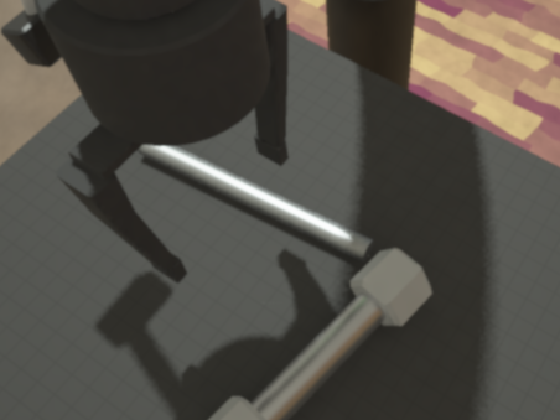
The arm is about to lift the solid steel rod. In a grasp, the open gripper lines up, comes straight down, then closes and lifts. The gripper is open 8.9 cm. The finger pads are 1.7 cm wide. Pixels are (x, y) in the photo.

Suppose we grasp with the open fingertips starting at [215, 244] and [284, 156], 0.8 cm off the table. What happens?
It's held firmly, and lifts cleanly.
